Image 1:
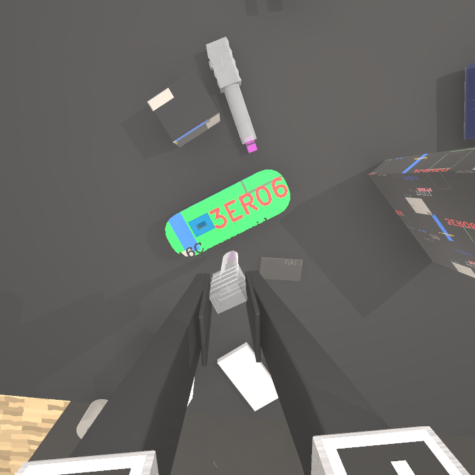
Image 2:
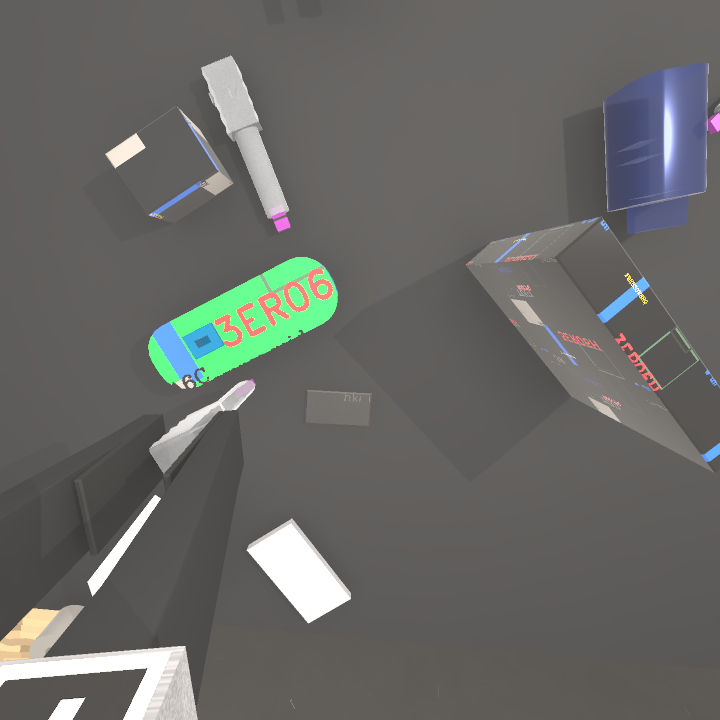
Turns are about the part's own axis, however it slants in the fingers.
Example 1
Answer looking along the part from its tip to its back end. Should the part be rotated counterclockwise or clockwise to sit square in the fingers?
counterclockwise
